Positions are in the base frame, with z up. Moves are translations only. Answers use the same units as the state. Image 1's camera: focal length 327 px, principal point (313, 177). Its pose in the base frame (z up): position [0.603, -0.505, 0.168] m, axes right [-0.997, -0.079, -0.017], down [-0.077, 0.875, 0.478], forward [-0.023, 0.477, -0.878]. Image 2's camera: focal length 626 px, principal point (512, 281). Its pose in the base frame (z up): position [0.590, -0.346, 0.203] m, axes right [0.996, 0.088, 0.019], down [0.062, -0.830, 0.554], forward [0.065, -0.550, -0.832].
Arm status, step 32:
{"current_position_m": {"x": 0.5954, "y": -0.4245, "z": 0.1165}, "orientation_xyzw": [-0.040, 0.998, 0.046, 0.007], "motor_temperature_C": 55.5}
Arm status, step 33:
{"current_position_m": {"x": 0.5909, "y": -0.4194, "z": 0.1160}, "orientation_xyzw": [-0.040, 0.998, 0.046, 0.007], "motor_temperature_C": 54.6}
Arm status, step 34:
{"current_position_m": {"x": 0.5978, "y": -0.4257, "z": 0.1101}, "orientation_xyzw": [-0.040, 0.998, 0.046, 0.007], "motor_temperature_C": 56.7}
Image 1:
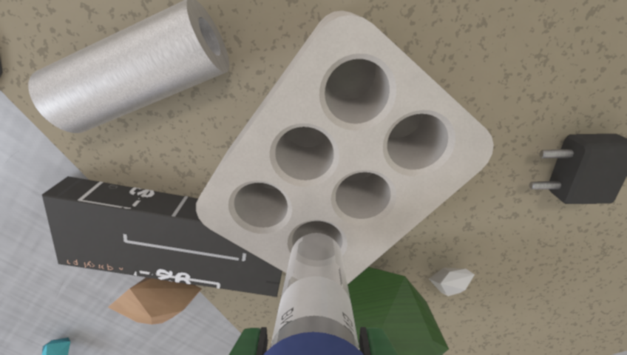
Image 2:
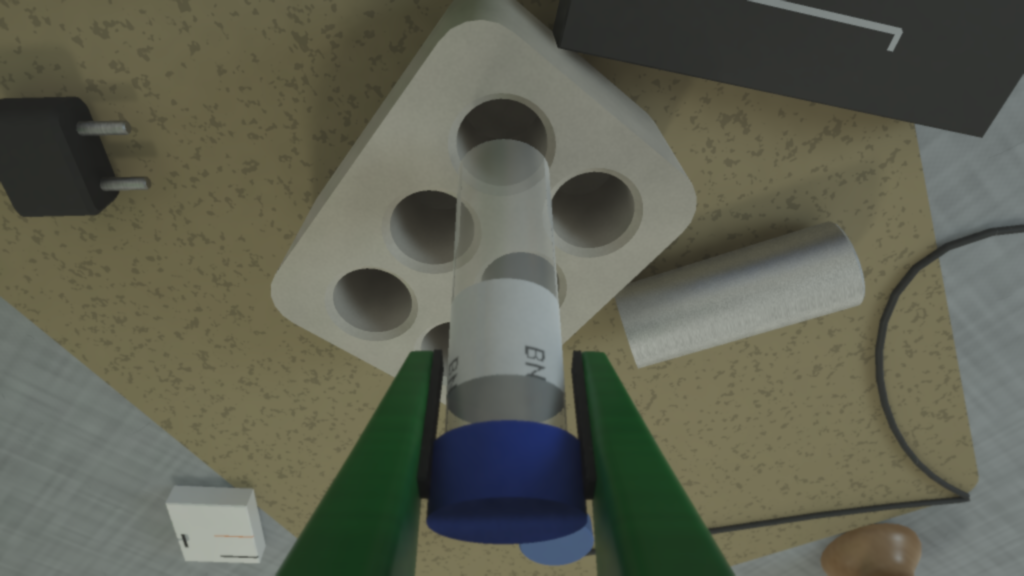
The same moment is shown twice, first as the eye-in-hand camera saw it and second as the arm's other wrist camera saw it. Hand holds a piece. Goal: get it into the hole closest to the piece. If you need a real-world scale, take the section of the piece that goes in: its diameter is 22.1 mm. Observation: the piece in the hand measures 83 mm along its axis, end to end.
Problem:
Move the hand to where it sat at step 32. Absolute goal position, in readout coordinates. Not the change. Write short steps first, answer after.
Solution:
Now at {"x": 0.5978, "y": -0.4257, "z": 0.1101}
Move by {"x": -0.0024, "y": 0.0012, "z": 0.0064}
x: 0.5978 - 0.0024 = 0.5954
y: -0.4257 + 0.0012 = -0.4245
z: 0.1101 + 0.0064 = 0.1165
So: {"x": 0.5954, "y": -0.4245, "z": 0.1165}
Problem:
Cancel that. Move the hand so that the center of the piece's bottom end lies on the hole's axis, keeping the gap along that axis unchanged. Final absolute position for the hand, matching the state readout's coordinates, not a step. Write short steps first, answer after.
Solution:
Now at {"x": 0.5978, "y": -0.4257, "z": 0.1101}
Move by {"x": -0.0005, "y": 0.0021, "z": 0.0000}
x: 0.5978 - 0.0005 = 0.5973
y: -0.4257 + 0.0021 = -0.4236
z: 0.1101 + 0.0000 = 0.1101
So: {"x": 0.5973, "y": -0.4236, "z": 0.1101}
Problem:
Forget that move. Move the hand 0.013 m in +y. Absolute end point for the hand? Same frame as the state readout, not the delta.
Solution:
{"x": 0.5978, "y": -0.4127, "z": 0.1101}
